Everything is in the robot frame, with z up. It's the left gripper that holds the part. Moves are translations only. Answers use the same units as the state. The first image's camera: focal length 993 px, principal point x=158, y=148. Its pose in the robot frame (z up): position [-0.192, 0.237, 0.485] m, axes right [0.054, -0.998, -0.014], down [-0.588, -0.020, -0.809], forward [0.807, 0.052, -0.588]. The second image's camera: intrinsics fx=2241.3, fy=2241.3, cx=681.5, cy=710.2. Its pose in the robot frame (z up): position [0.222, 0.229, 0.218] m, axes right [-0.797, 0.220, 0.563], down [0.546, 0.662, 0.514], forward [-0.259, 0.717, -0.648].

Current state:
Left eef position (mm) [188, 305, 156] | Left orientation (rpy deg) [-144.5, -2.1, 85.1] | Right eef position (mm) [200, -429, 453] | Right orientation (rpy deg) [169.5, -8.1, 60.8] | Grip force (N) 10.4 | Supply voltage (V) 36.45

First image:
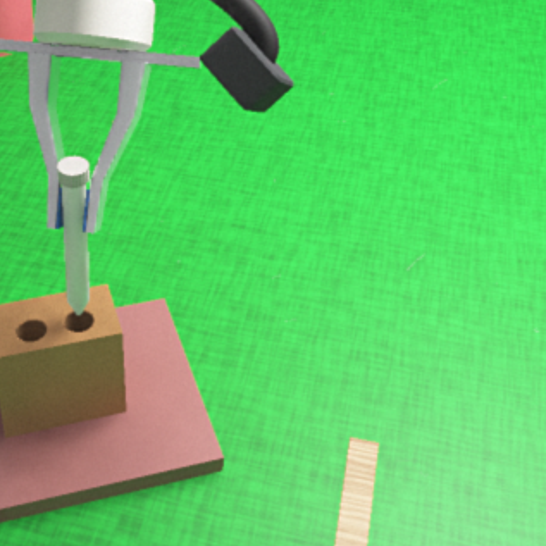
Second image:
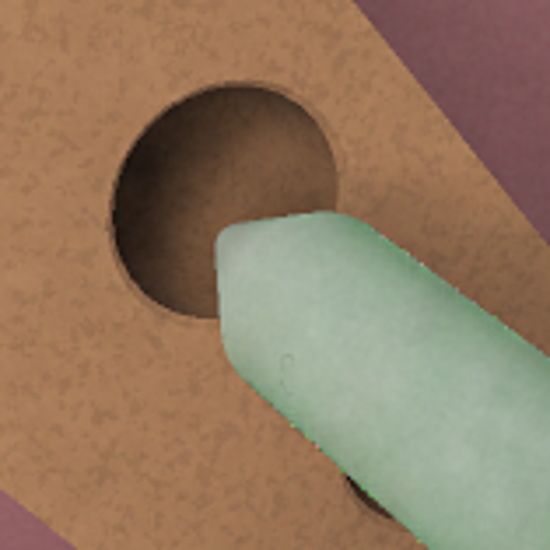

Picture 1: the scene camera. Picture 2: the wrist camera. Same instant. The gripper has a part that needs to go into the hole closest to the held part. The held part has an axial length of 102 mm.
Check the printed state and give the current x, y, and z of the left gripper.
[188, 305, 156]

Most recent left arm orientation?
[-144.5, -2.1, 85.1]

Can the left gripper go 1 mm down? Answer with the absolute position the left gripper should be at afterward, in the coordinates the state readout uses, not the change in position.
[188, 305, 155]
